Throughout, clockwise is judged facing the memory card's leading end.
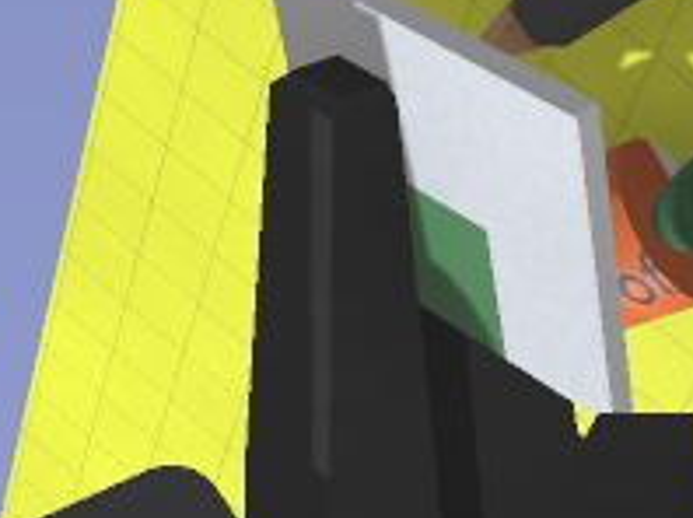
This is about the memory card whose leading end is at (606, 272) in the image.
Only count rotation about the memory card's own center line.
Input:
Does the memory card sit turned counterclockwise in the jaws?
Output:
yes
